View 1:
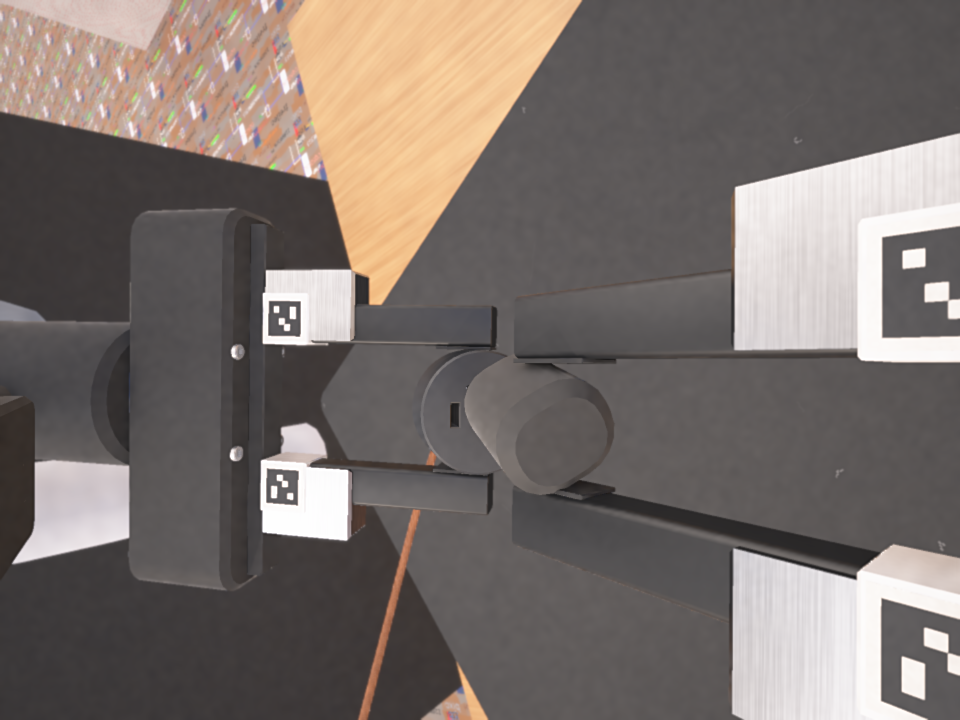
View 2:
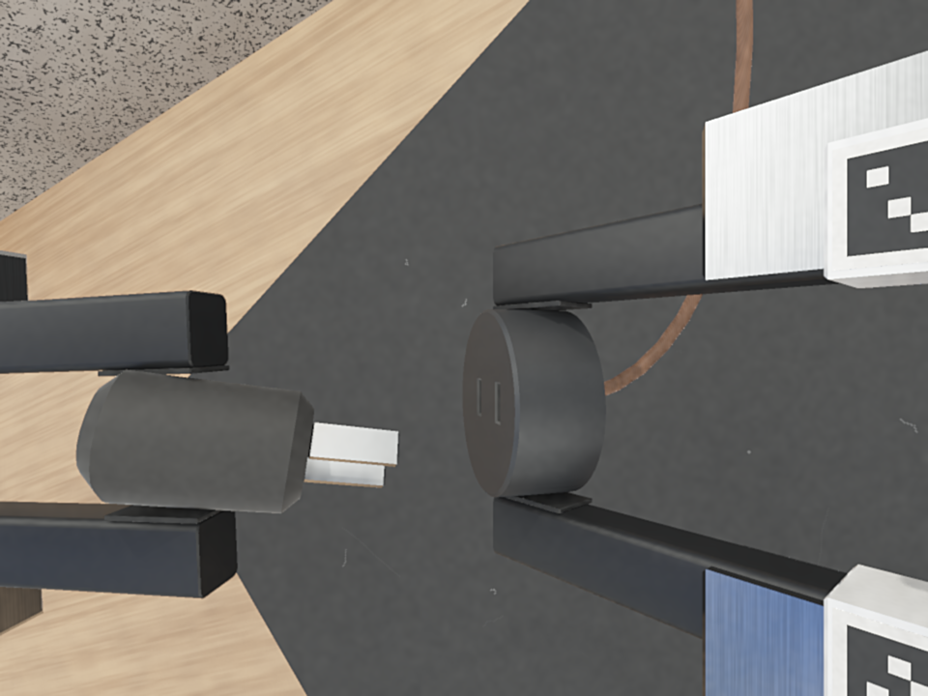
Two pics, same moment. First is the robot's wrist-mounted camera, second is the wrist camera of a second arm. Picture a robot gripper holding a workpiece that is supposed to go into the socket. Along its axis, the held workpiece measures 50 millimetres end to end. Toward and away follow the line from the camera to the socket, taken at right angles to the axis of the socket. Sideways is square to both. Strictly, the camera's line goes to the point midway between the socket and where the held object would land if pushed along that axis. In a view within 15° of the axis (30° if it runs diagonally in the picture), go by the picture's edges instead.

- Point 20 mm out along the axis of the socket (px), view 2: x=390, y=402
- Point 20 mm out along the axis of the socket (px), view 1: x=494, y=424
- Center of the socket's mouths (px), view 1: x=475, y=414
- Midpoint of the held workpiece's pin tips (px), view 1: x=493, y=382
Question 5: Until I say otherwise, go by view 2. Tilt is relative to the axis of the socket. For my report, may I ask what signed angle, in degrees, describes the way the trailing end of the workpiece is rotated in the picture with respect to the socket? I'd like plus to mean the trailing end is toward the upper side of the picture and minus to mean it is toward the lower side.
+8°
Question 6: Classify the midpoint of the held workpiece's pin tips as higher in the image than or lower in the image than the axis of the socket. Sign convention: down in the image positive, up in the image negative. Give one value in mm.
11.3
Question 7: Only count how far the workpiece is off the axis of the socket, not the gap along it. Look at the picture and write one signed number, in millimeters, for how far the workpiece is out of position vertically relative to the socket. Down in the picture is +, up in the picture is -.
+11.3 mm
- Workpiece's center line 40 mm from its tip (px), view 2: x=164, y=440
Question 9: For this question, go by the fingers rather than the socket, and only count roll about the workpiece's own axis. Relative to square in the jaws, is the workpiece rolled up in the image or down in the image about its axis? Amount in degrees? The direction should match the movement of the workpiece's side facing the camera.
Up, 31 degrees
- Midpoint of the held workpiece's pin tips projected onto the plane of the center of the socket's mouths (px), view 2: x=488, y=455
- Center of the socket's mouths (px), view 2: x=487, y=399
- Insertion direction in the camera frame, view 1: [-0.27, -0.03, 0.96]
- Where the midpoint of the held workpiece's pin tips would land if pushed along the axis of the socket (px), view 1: x=474, y=378
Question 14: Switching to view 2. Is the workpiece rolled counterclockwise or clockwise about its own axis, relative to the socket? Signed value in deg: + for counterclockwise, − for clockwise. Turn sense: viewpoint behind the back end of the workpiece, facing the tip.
32
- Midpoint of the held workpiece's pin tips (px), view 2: x=391, y=461
